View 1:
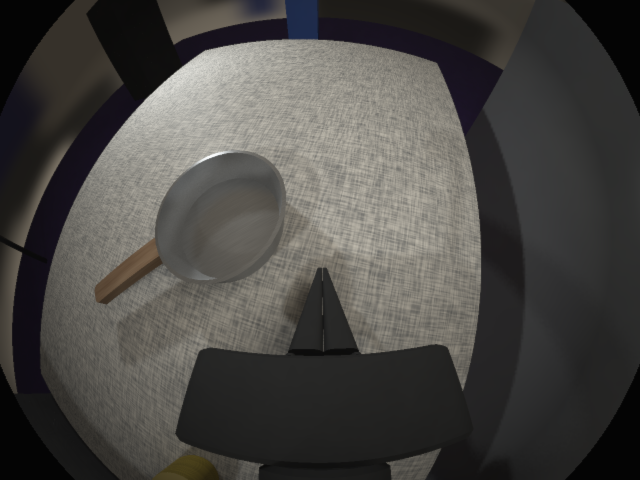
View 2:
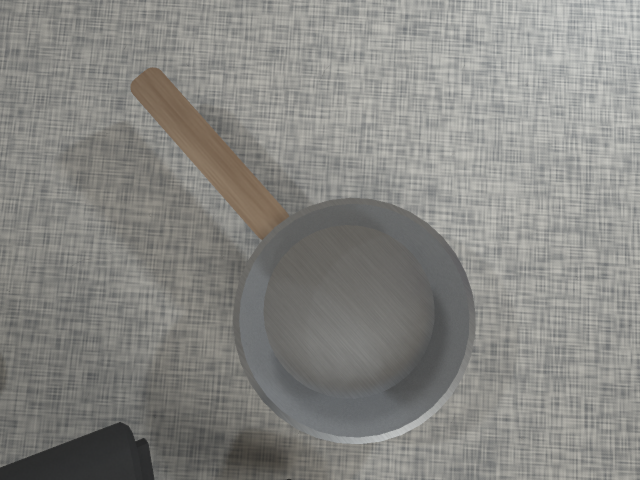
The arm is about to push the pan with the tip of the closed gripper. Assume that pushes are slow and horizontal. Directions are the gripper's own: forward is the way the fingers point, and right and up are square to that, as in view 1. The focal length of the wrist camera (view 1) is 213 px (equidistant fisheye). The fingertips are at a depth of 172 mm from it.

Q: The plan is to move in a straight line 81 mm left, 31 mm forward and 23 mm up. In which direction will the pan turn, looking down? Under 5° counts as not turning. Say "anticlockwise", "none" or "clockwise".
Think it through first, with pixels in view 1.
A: The push goes from (322, 274) to (233, 232).
In view 1, it goes mostly left.
The center of mass is at (213, 224).
The push's line passes through the center of mass.
Pushing left, through the center of mass, slides it with almost no turn.
Answer: none

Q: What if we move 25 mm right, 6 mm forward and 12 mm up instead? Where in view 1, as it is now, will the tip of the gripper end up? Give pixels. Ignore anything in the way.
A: (353, 257)

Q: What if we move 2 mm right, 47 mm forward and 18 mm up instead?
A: (323, 226)

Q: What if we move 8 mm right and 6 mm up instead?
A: (332, 268)
